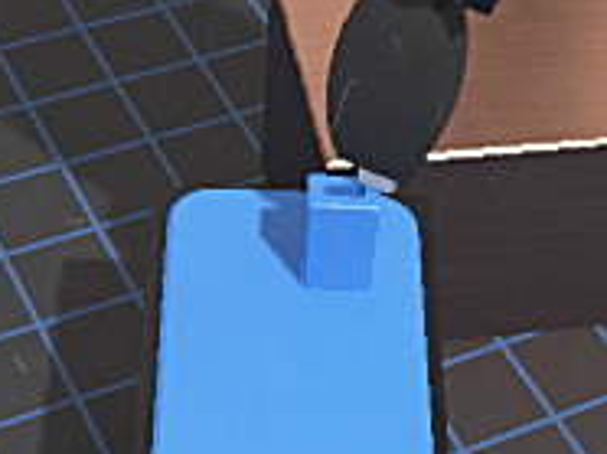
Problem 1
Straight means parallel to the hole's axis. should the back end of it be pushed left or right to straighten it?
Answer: left
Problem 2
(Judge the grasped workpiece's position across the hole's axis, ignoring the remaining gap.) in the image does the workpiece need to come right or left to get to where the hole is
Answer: left
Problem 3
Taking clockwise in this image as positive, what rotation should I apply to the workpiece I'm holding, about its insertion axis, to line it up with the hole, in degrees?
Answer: -24°
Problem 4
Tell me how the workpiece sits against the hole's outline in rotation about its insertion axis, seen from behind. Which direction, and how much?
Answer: Clockwise, 24 degrees
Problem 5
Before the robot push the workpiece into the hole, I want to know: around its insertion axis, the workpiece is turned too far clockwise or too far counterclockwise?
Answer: Too far clockwise
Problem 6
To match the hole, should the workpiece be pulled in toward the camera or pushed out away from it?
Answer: Pulled in
